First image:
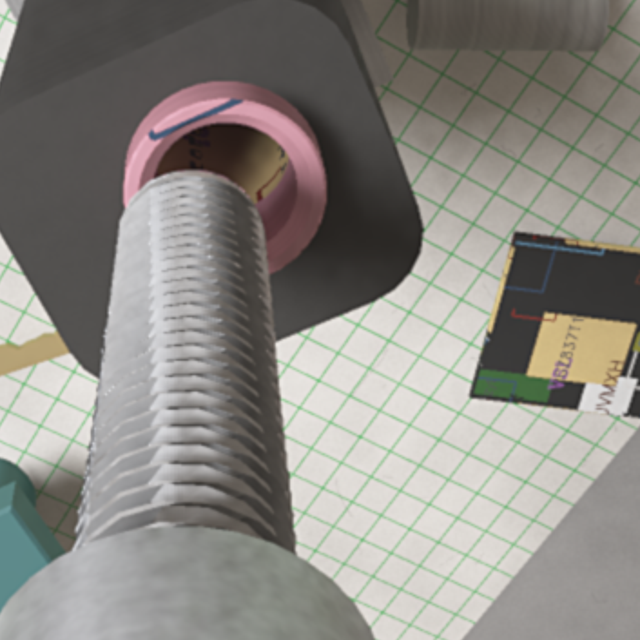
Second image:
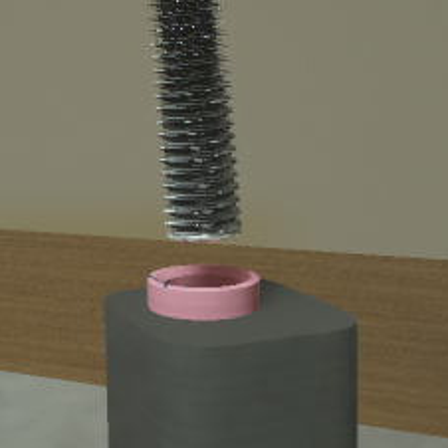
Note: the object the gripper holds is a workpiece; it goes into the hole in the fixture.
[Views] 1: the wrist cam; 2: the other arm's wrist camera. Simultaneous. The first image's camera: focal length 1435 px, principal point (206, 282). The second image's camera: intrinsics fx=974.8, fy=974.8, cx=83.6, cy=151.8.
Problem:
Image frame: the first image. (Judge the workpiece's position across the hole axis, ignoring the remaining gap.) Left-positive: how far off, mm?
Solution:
4.9 mm

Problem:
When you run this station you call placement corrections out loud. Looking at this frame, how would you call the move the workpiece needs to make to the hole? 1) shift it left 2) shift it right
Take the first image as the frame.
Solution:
2

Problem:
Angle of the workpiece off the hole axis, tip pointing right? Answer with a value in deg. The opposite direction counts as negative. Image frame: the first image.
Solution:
1.2

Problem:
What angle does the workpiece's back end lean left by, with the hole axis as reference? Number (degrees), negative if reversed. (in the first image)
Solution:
1.2

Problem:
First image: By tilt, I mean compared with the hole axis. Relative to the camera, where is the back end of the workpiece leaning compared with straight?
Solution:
Toward the camera

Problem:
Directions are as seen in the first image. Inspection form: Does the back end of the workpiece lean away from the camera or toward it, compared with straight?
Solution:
The back end leans 3.4° toward the camera.

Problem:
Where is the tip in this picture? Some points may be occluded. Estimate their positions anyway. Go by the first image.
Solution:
(192, 236)

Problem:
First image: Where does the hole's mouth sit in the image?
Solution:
(225, 195)

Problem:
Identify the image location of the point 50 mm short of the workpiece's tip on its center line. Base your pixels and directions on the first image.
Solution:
(188, 420)

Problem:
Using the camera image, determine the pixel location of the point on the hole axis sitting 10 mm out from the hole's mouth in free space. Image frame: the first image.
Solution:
(228, 225)

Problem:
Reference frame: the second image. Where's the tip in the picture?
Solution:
(204, 233)

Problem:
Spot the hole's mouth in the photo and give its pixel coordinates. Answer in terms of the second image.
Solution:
(202, 276)

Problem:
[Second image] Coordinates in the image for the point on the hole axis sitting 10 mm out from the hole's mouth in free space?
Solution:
(202, 238)

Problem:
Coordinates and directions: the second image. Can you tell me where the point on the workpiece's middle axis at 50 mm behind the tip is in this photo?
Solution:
(188, 36)

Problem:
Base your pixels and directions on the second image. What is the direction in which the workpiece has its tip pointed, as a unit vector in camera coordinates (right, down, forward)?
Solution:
[0.09, 0.99, 0.12]

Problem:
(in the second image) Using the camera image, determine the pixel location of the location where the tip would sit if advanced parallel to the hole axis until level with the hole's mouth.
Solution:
(204, 280)

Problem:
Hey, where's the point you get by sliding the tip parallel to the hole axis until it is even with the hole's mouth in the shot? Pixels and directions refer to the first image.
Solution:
(191, 199)

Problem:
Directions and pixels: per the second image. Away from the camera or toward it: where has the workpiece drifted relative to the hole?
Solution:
Toward it
